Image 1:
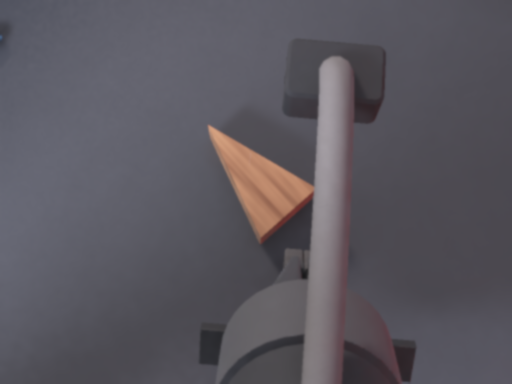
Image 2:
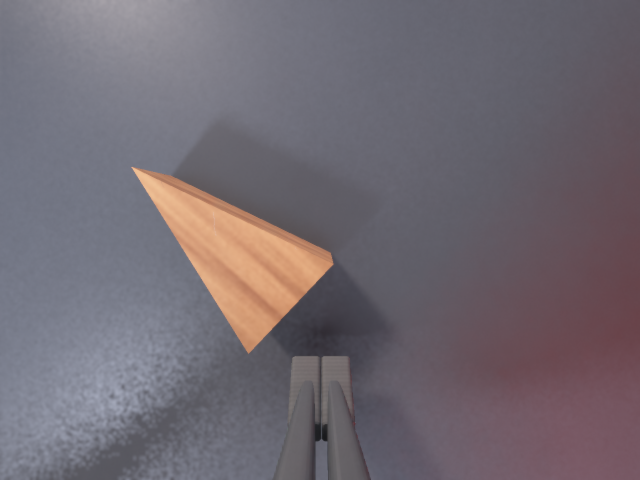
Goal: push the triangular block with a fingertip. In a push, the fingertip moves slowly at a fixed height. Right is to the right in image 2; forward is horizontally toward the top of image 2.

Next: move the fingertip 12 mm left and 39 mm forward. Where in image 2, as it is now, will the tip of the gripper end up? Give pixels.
[289, 265]

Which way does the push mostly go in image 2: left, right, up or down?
up

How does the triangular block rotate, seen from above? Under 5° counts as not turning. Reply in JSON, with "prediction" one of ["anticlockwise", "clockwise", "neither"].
{"prediction": "anticlockwise"}

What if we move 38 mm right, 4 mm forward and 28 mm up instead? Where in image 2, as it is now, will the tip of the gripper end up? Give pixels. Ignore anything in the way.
[453, 400]
